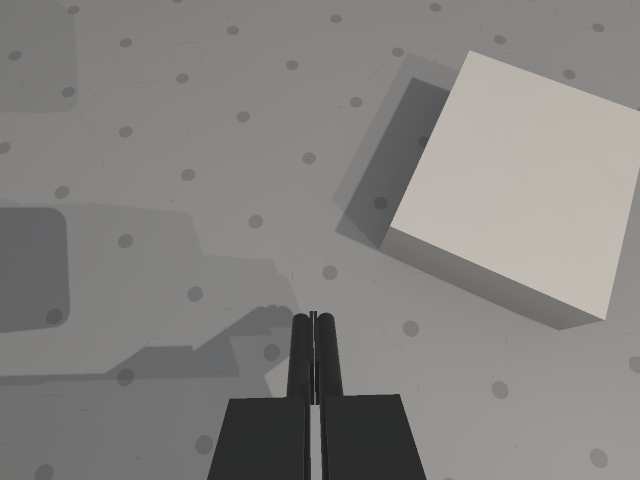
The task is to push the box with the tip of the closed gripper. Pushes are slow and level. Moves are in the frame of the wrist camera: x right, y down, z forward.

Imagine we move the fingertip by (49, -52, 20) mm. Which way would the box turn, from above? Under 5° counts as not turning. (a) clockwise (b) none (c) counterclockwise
a

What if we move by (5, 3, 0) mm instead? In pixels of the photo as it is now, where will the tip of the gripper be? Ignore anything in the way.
(330, 339)

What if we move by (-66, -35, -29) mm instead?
(40, 215)

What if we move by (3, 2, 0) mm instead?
(321, 336)

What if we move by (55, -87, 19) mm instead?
(464, 79)

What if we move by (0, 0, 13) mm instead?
(314, 322)
